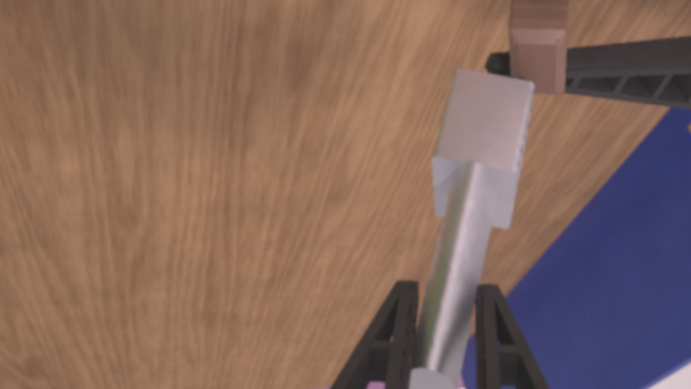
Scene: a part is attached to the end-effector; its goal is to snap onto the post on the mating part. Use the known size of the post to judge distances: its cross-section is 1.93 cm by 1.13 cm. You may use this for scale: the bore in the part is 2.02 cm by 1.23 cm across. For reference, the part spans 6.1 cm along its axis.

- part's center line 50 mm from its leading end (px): (443, 328)
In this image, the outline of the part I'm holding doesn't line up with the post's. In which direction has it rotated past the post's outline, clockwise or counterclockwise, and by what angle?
Clockwise, 6°.
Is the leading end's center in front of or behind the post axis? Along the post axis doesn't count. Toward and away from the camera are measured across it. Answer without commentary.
behind
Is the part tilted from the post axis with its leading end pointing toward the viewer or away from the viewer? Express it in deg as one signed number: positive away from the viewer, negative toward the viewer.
1
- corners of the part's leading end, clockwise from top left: (454, 65), (535, 81), (524, 148), (454, 135)
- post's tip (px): (537, 70)
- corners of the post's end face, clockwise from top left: (513, 40), (561, 41), (559, 97), (516, 95)
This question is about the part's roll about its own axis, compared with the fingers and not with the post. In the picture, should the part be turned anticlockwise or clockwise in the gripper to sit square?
clockwise
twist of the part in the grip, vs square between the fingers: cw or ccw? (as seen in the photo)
ccw
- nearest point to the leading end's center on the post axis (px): (536, 81)
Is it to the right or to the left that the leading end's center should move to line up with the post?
right
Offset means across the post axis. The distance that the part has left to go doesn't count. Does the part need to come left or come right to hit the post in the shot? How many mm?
Right, 8.8 mm
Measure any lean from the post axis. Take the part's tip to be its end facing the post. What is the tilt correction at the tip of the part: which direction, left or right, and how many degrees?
Left, 6°
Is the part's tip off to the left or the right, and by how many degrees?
The right, 6°
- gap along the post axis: 2.7 mm
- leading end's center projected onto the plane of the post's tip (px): (493, 99)
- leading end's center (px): (492, 110)
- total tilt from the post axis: 6 deg
